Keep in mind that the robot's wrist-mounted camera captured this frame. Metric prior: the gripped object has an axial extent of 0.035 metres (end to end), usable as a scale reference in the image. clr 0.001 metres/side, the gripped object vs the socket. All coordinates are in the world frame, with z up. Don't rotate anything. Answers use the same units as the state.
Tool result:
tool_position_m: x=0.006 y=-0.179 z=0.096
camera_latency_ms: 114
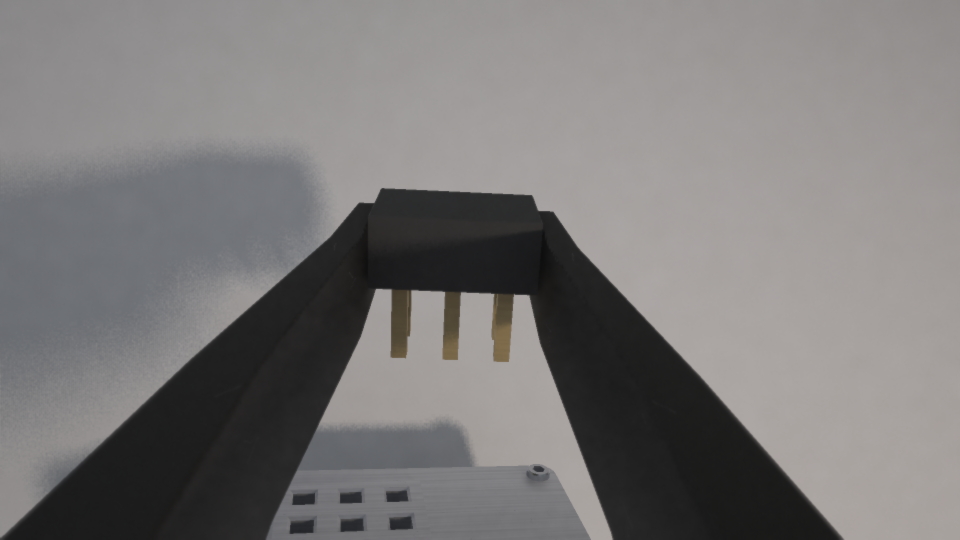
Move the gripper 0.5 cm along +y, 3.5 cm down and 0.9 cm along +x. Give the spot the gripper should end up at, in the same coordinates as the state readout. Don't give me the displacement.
x=0.015 y=-0.174 z=0.061
